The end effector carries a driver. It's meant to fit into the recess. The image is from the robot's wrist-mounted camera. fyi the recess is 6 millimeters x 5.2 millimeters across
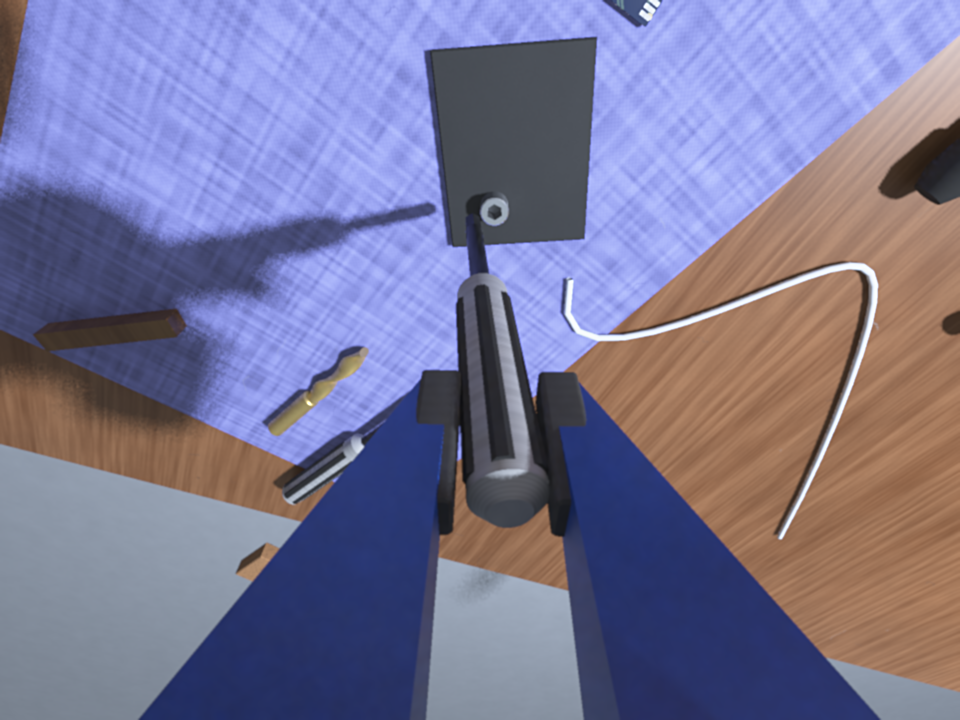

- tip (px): [472, 220]
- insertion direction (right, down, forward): [0.00, -0.60, 0.80]
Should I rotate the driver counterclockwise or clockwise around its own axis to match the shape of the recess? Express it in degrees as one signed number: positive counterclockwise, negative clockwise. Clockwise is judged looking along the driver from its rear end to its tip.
+5
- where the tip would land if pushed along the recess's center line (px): [473, 210]
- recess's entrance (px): [494, 212]
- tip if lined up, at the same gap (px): [494, 222]
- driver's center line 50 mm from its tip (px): [481, 291]
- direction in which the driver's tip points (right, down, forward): [-0.07, -0.60, 0.80]
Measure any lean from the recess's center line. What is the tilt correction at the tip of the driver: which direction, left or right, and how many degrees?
Right, 4°
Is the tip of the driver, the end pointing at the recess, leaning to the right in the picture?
No
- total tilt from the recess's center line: 4 degrees
